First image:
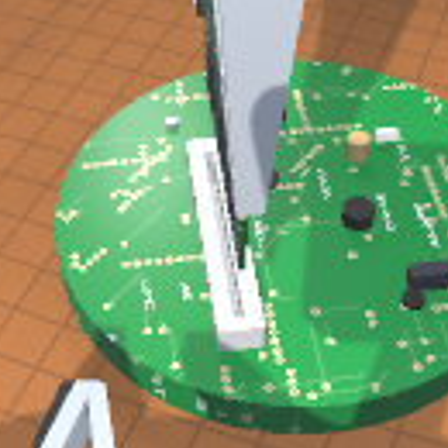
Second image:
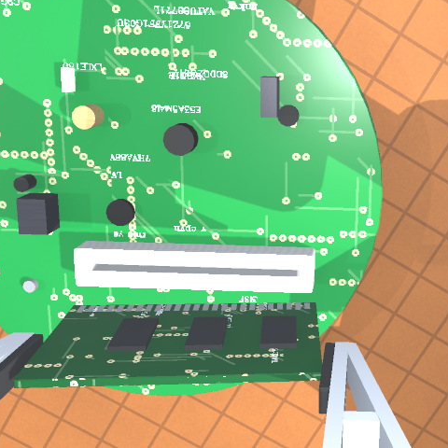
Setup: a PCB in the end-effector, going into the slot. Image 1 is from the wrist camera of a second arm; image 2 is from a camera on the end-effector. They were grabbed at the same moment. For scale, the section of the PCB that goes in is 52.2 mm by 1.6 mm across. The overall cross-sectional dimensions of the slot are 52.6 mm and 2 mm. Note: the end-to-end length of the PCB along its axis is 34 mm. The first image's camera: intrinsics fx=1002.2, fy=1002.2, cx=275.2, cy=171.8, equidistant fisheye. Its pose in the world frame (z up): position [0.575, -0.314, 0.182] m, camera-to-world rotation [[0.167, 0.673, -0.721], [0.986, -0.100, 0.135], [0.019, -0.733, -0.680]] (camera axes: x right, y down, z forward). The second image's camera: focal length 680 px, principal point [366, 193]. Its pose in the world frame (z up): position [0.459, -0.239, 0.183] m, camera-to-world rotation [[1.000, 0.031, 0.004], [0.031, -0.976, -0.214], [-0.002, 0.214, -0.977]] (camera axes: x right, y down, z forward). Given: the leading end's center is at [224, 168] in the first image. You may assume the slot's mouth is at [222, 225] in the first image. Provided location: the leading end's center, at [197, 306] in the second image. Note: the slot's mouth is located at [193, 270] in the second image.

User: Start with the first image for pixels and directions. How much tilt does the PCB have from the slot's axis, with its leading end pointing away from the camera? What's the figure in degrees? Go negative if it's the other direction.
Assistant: 6

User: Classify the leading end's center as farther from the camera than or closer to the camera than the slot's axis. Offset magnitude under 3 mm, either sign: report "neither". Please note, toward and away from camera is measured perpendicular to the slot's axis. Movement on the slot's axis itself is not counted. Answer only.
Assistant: closer
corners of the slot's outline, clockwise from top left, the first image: [204, 150], [212, 150], [243, 312], [234, 313]
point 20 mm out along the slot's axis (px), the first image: [220, 160]
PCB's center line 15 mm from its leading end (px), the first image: [224, 118]
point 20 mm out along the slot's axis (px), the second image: [171, 299]
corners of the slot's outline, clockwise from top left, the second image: [91, 264], [295, 270], [295, 277], [91, 271]
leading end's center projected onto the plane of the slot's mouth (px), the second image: [220, 271]
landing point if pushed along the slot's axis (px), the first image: [226, 246]
